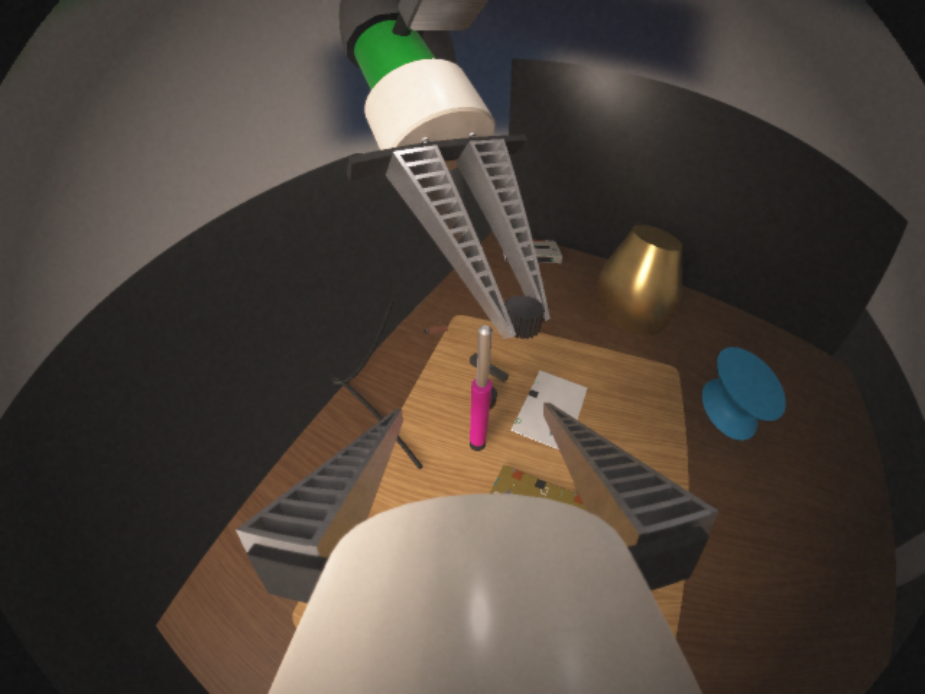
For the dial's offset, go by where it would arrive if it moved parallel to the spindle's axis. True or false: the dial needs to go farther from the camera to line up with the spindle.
False
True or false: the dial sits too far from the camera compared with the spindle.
True
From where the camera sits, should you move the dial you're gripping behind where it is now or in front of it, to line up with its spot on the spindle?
In front
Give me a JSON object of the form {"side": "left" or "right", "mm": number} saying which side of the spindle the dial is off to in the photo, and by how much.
{"side": "right", "mm": 21.3}
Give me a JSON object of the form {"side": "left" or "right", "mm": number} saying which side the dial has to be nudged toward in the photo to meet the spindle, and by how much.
{"side": "left", "mm": 21.3}
